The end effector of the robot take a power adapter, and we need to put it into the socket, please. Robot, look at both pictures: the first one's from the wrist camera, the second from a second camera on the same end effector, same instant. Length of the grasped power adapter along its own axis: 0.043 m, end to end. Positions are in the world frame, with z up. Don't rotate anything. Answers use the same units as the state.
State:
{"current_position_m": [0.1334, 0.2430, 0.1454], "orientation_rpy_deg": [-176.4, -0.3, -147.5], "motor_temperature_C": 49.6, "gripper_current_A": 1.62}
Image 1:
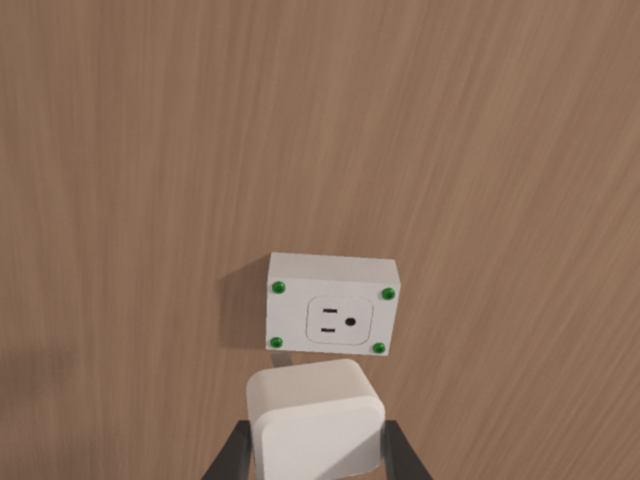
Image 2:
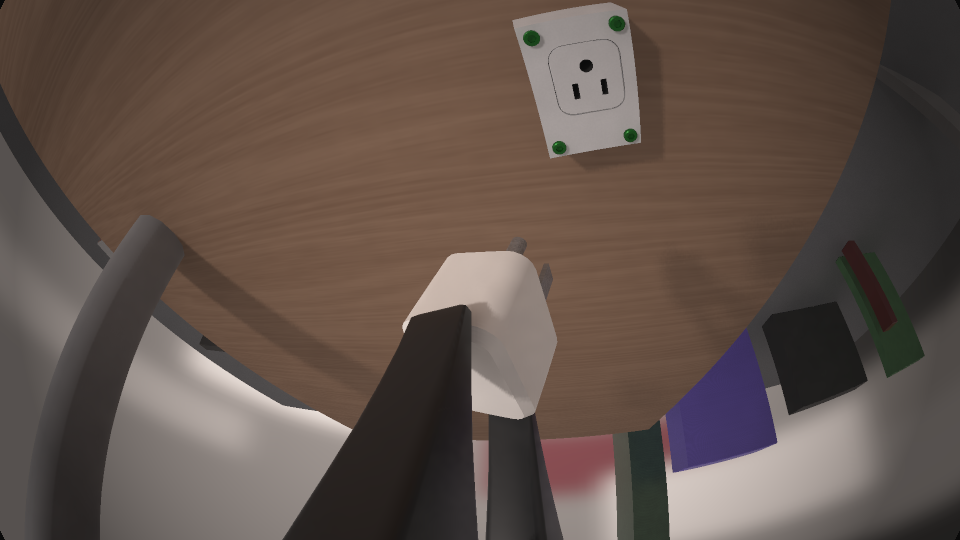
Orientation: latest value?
[-176.4, -0.3, -147.5]
